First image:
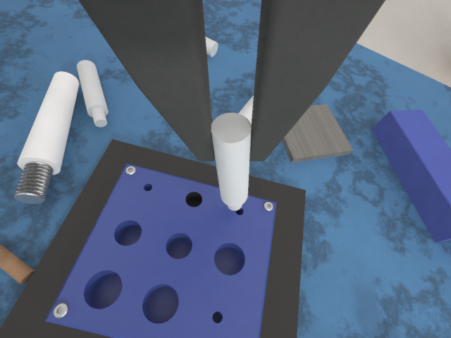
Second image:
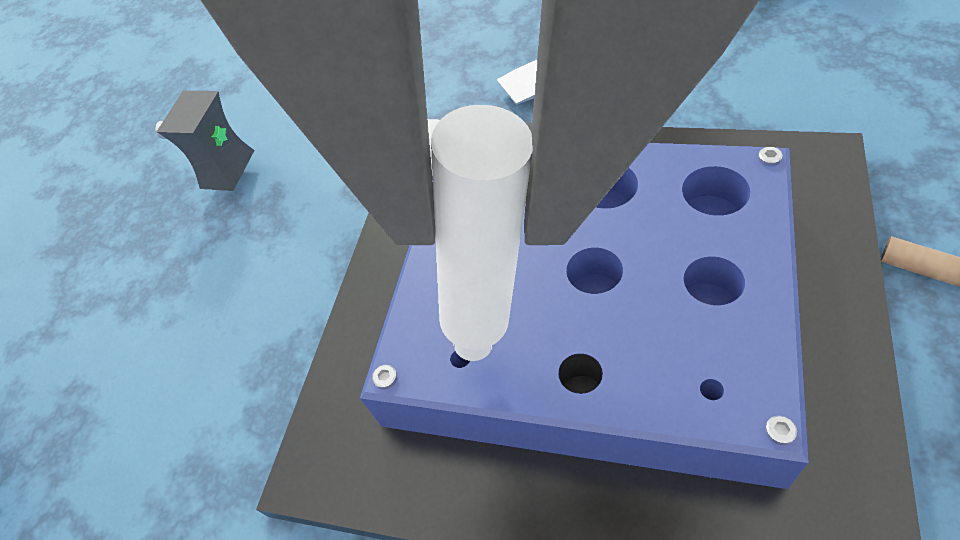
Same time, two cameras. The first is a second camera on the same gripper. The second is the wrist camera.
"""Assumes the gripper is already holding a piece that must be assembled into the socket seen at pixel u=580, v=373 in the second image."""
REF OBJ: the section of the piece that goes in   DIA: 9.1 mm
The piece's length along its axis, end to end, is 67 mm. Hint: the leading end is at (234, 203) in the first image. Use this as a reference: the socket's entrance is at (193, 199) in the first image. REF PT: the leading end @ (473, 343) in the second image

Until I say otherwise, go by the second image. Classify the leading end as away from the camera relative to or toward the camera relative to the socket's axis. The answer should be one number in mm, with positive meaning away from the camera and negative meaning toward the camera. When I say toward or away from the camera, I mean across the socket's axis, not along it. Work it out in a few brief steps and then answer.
The second image: leading end at (473, 343), socket at (580, 373)
The first image: leading end at (234, 203), socket at (193, 199)
Let g be the gap along the axis, d the offset away from the second image's camera, and s the offset to the right in the second image
s ≈ -23.0 mm
In the second image it looks 7.8 mm out along the axis: 0.43 g + 0.89 d + 0.16 s = 7.8
In the first image it looks -1.6 mm out along the axis: 0.4 g - 0.91 d - 0.12 s = -1.6
Solving: g = 8.8 mm, d = 8.7 mm
So: 8.7
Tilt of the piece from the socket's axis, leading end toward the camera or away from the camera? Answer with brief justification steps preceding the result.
If it were straight, the piece would be seen about 29° from end-on
It's seen about 26° from end-on
Its top leans 29 - 26 = 3° toward the camera, so its leading end points away from the camera
So: Away
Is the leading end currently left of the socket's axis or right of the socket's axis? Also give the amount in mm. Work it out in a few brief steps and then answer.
Leading end at (473, 343), socket at (580, 373)
Gap along the axis ≈ 8.7 mm
Pushed straight in, it lands at (478, 360)
Its miss has a component of 96.7 px left
Scale that way ≈ 4.2 px/mm
Offset = 96.7 / 4.2 = 23.0 mm
So: Left, 23.0 mm
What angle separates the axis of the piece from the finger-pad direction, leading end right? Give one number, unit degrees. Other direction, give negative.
-2
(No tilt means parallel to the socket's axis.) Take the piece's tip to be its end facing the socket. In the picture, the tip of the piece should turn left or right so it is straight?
right
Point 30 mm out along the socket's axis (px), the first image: (195, 176)
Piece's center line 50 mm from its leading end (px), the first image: (232, 154)
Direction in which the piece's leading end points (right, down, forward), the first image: [0.03, 0.53, 0.85]
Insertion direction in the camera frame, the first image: [-0.15, 0.50, 0.85]
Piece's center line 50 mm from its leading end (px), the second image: (479, 211)
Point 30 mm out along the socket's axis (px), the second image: (576, 307)
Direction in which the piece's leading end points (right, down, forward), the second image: [-0.03, 0.54, 0.84]
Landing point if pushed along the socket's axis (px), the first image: (232, 209)
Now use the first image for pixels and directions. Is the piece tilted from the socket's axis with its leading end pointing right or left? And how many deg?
Right, 11 deg
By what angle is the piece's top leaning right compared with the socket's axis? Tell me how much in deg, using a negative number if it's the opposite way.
-11
